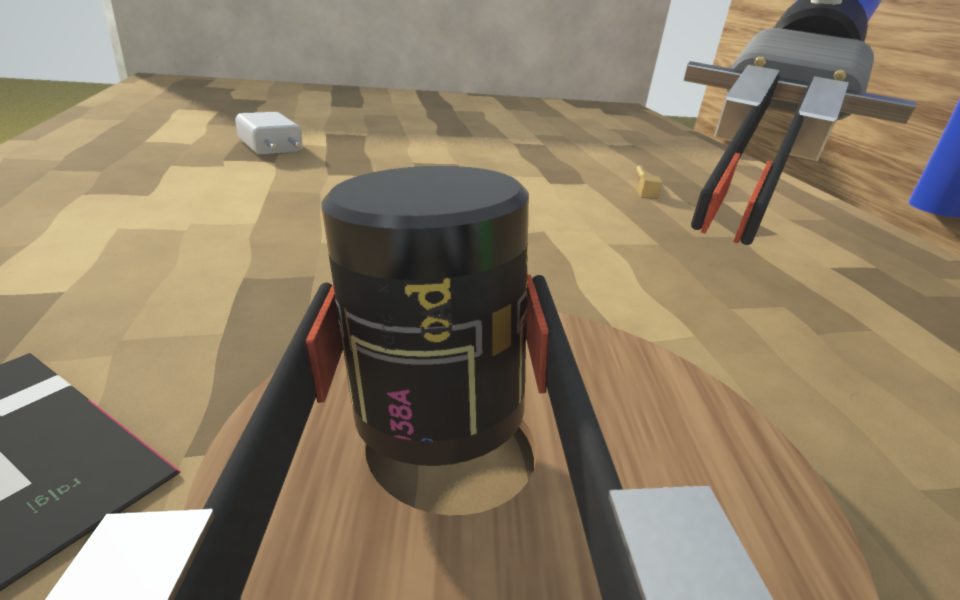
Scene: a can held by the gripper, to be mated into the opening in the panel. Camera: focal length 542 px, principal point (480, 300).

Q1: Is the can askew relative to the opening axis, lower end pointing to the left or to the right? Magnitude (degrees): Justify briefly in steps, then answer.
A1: Lower end at (440, 410)
50 mm back along its center line: (429, 248)
If it were straight, that would be at (452, 255)
The difference has a component of 23.6 px to the left
At about 4.09 px/mm, that's 23.6 / 4.09 = 5.8 mm
Its tail end leans asin(5.8 / 50) = 7° that way, so its lower end points to the right
Final answer: 7 deg right

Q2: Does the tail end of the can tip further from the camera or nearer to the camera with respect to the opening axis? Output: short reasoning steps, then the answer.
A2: If it were straight, the can would be seen about 48° from end-on
It's seen about 52° from end-on
Its tail end leans 52 - 48 = 4° further from the camera, so its lower end points nearer to the camera
Final answer: Further

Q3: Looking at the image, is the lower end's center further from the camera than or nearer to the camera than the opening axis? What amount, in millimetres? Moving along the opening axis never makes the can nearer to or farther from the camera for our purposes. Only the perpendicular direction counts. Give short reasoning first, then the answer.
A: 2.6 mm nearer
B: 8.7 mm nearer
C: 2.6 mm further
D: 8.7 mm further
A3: Lower end at (440, 410), opening at (451, 442)
Gap along the axis ≈ 14.9 mm
Pushed straight in, it lands at (437, 447)
Its miss has a component of 6.2 px nearer to the camera
Scale that way ≈ 2.43 px/mm
Offset = 6.2 / 2.43 = 2.6 mm
Final answer: A
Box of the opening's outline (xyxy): [365, 387, 536, 515]
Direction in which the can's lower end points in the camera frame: [0.02, 0.90, 0.44]
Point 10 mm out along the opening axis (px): (454, 418)
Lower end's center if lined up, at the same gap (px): (455, 405)
